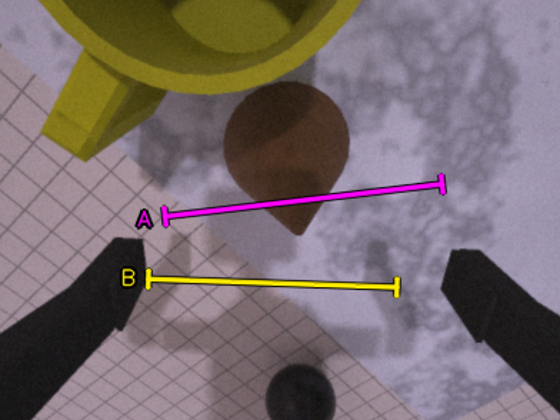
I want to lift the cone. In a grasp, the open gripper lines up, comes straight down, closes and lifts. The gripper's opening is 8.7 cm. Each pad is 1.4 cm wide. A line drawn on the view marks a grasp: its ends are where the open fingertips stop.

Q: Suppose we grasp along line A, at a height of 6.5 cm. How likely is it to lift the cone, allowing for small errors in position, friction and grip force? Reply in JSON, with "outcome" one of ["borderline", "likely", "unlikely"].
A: {"outcome": "likely"}
